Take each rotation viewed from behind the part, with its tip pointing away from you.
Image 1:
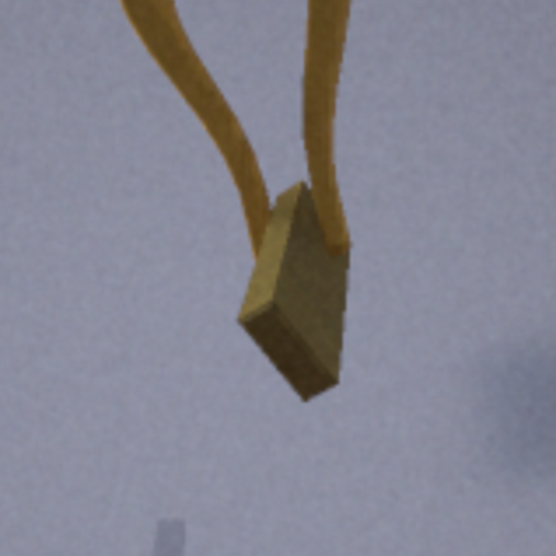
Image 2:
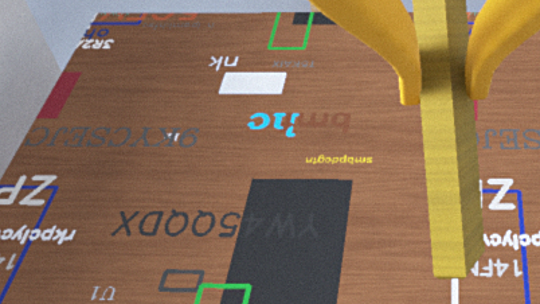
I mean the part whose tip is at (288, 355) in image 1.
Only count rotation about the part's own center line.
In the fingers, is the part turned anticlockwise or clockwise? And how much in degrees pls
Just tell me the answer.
Clockwise, 20 degrees
